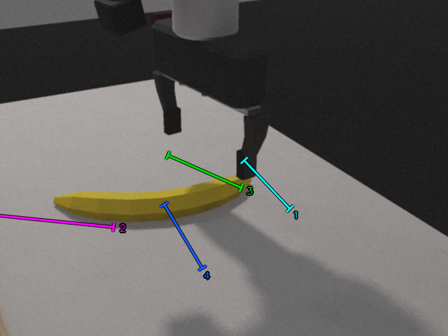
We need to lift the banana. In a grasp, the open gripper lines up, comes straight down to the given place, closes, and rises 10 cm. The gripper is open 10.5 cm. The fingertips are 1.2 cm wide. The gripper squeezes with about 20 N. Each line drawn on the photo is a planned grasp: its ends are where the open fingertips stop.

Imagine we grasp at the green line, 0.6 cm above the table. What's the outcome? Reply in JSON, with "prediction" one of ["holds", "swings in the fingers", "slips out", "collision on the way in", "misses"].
{"prediction": "collision on the way in"}
